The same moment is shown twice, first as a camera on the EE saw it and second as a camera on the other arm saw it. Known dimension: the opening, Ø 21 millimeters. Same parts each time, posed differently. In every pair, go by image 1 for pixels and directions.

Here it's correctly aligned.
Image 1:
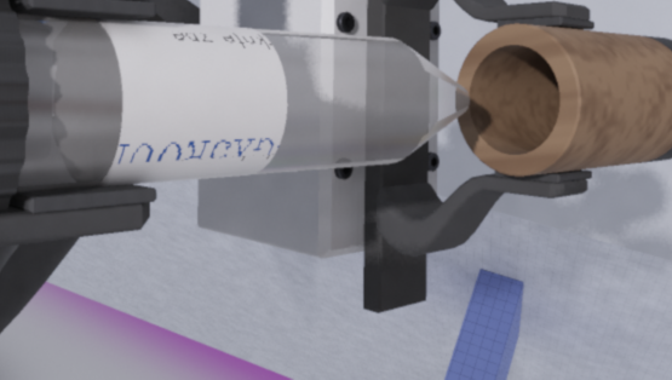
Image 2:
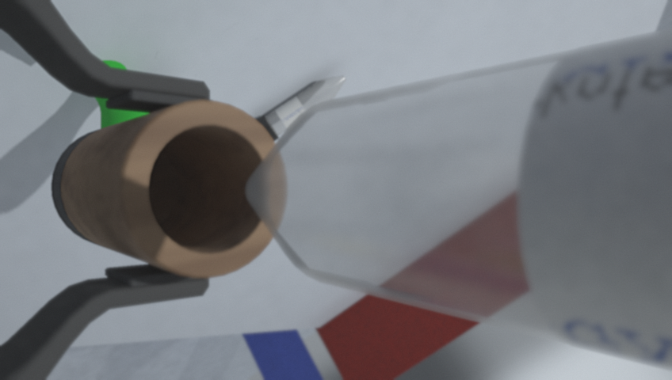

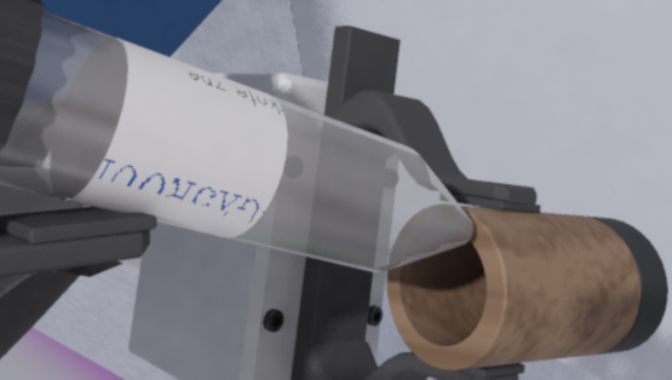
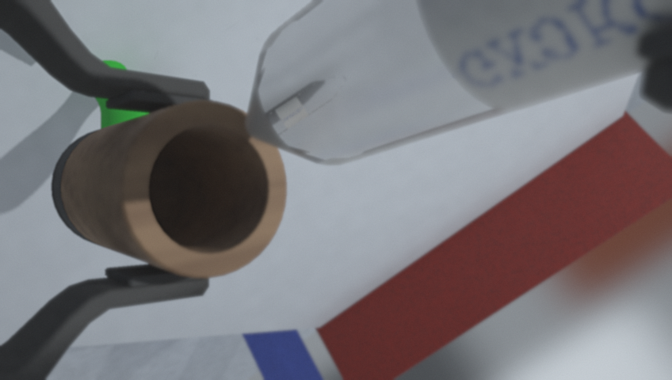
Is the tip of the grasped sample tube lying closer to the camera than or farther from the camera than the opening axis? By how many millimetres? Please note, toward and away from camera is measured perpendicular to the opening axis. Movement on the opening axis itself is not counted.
closer, 8 mm
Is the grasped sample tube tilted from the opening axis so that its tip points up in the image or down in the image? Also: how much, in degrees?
down, 9 degrees
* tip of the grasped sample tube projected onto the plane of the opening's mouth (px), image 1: [474, 230]
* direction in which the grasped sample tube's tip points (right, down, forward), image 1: [0.76, 0.30, 0.57]
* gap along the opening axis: 3 mm

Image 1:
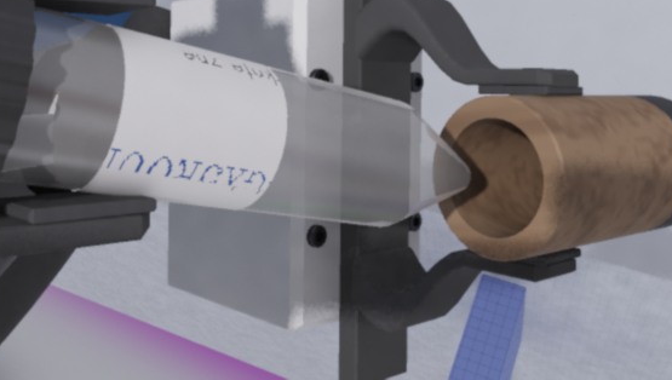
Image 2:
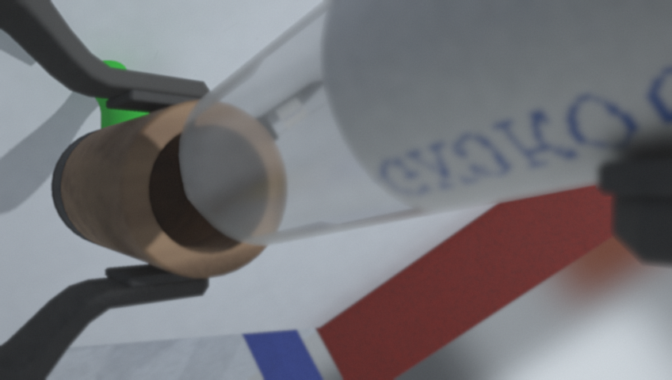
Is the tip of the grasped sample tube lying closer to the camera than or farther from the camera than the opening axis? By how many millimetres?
farther, 4 mm
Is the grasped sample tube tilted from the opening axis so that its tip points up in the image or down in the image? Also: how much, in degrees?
down, 11 degrees
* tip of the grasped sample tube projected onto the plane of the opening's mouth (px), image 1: [474, 175]
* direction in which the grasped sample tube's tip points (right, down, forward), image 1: [0.77, 0.19, 0.61]
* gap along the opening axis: 4 mm

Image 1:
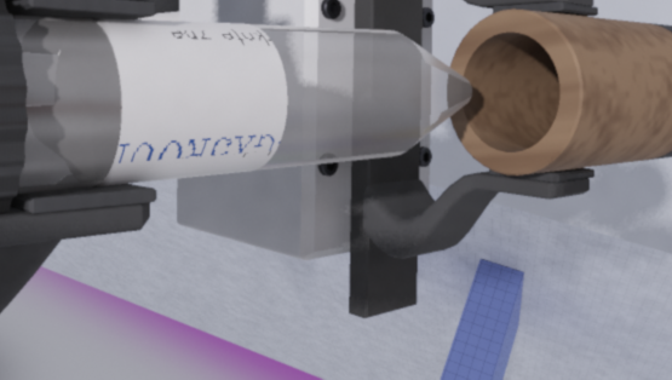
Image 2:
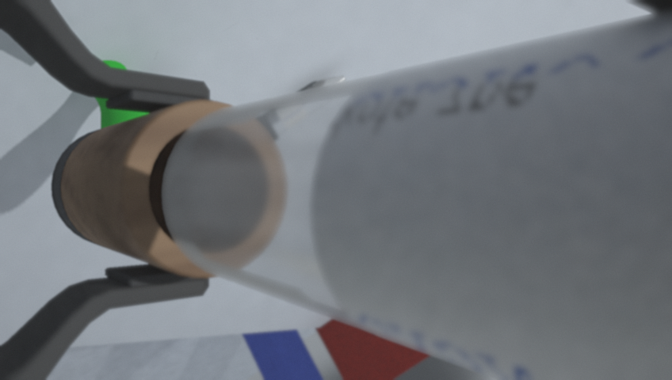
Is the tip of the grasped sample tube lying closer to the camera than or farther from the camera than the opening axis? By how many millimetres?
farther, 6 mm
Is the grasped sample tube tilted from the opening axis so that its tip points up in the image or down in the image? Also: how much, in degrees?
up, 1 degree
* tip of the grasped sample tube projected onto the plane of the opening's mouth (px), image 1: [478, 91]
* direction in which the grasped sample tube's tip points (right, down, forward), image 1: [0.77, -0.02, 0.63]
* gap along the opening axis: 5 mm

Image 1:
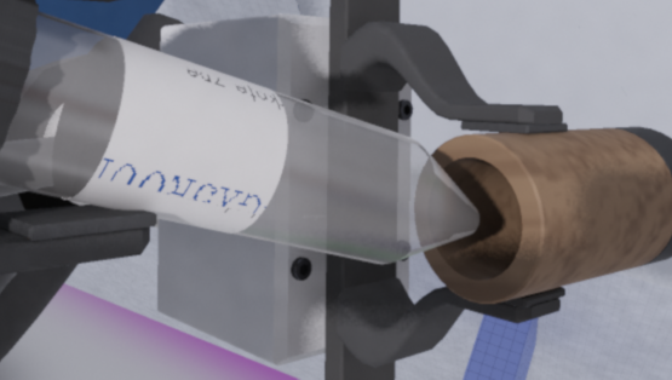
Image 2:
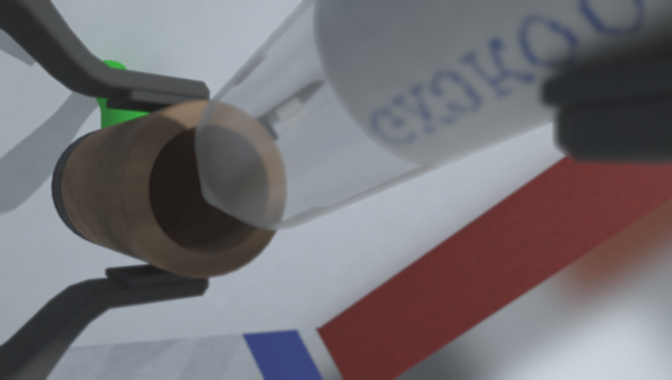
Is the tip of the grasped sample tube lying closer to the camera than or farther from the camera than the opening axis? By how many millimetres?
0 mm
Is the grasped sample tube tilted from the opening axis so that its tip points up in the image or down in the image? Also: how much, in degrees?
down, 16 degrees
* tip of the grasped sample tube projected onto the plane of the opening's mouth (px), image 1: [472, 219]
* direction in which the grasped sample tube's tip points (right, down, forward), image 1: [0.78, 0.28, 0.56]
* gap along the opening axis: 1 mm

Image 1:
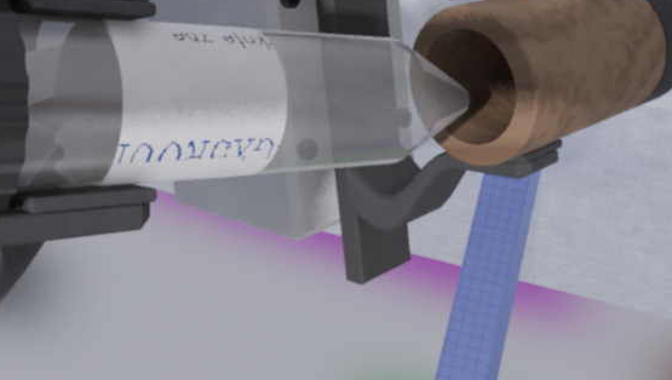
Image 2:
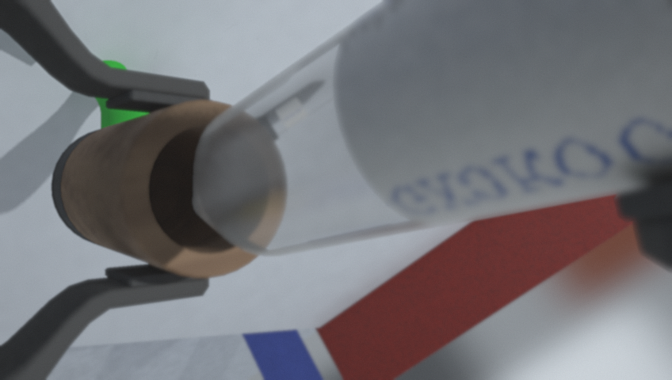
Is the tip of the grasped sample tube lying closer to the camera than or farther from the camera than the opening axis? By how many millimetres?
farther, 2 mm
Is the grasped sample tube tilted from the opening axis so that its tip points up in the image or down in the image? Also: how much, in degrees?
down, 11 degrees
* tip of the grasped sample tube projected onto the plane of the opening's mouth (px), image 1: [462, 98]
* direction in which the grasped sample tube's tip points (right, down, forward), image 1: [0.77, 0.00, 0.64]
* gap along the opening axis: 1 mm
